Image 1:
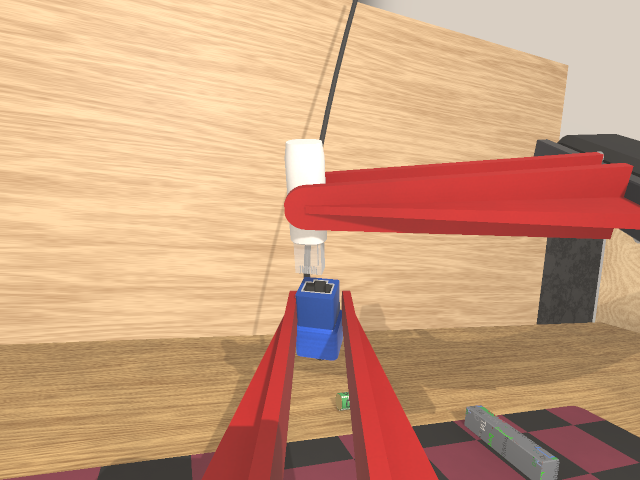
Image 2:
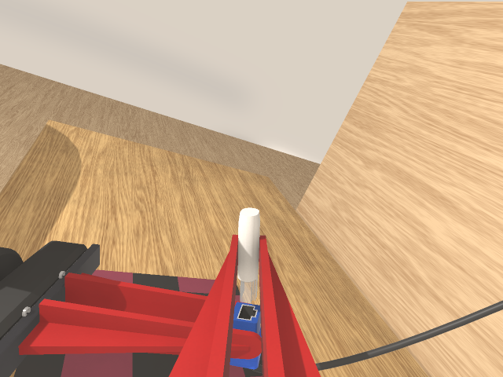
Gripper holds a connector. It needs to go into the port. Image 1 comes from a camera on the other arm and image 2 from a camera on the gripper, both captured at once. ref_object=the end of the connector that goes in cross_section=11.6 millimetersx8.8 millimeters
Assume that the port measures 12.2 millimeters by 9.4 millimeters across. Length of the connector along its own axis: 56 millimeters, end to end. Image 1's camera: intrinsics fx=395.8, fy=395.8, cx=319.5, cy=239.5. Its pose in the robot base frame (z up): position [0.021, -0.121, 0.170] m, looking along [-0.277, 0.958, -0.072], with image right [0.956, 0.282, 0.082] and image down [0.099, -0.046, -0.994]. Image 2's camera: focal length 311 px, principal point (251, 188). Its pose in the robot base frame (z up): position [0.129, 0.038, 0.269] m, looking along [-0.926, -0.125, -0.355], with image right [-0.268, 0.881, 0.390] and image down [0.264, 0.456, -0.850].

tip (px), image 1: (310, 270)
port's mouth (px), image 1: (318, 287)
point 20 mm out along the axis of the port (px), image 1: (316, 247)
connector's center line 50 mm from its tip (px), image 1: (304, 156)
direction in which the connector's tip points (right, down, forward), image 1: [0.03, 0.90, 0.43]
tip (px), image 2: (247, 297)
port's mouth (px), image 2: (246, 312)
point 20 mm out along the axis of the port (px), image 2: (247, 283)
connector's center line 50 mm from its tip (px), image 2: (249, 221)
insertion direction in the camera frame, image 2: [-0.02, 0.96, 0.28]
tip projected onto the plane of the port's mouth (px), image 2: (247, 308)
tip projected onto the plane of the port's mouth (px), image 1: (311, 287)
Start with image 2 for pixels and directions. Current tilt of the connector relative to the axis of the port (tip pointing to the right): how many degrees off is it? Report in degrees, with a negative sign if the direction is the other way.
0
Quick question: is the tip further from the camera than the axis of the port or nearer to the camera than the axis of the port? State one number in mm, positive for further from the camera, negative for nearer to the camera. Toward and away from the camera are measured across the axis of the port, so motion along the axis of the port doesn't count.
+3.0
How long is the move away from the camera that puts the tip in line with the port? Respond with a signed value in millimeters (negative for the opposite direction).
-3.0
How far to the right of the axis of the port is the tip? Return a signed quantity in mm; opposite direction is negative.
+0.5
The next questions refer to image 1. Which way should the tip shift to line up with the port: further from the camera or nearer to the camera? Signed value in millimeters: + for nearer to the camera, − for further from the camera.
+0.7
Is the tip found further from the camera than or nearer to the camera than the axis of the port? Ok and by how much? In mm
further, 0.7 mm
